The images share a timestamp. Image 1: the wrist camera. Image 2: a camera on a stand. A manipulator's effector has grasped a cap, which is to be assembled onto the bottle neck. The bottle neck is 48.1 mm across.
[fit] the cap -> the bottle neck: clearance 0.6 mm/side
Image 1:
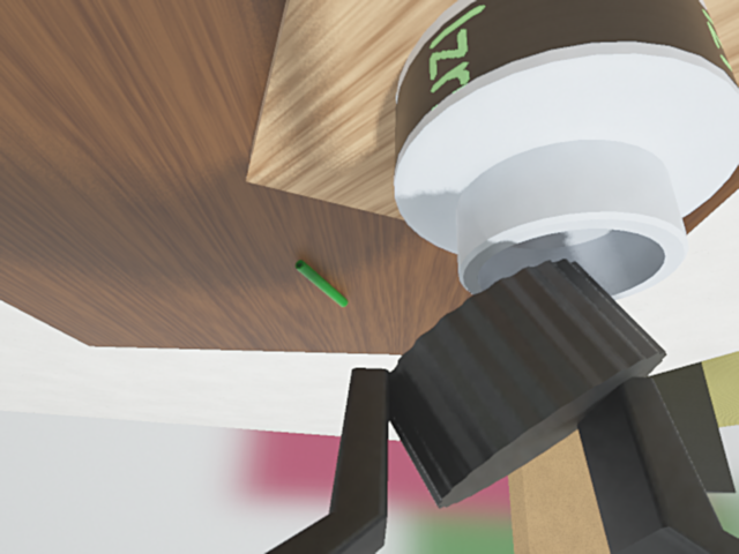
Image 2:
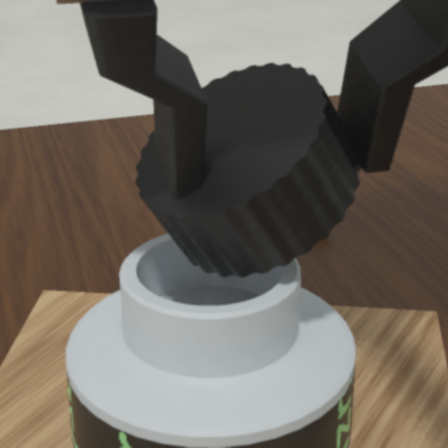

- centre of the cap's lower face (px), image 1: (482, 343)
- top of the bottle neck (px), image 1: (565, 273)
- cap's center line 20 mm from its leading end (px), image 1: (538, 418)
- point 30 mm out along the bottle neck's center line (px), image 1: (586, 407)
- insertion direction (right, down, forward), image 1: [0.04, -0.90, 0.43]
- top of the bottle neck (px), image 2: (210, 266)
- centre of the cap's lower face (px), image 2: (266, 195)
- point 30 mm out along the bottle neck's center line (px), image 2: (209, 162)
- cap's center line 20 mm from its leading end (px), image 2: (234, 145)
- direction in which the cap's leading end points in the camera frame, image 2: [0.45, 0.68, 0.58]
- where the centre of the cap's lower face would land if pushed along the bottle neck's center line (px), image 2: (266, 244)
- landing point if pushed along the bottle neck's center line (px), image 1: (478, 286)
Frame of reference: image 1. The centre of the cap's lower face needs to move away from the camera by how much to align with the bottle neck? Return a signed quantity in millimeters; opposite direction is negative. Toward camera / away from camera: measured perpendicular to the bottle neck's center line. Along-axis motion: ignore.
-2.4
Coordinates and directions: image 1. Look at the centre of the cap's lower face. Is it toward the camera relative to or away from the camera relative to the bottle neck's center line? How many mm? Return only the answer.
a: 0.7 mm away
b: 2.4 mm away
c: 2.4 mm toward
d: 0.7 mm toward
b
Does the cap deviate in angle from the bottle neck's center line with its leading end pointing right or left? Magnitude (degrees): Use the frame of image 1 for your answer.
left, 32.0°
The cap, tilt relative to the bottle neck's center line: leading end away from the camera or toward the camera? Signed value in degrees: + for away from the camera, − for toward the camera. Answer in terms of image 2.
19.0
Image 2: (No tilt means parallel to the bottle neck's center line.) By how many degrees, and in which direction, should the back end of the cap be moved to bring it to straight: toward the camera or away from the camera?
19.0°, away from the camera
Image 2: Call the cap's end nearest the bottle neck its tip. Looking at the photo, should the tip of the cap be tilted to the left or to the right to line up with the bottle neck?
To the left.
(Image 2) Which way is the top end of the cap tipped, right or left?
It's tipped left.
